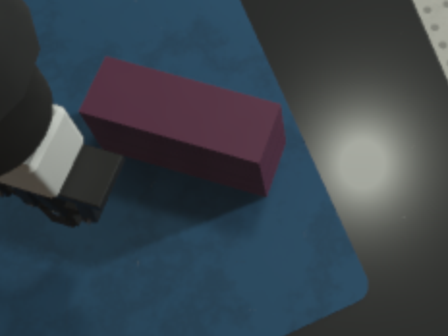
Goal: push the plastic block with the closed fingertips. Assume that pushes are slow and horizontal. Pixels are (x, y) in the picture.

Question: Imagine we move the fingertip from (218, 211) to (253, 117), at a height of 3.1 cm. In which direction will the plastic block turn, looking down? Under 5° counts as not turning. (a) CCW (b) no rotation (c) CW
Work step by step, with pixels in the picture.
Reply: In the picture, it goes mostly up.
The center of mass is at (187, 127).
The push's line passes right of the center of mass.
Pushing up, right of the center of mass, turns it counterclockwise.
Answer: a
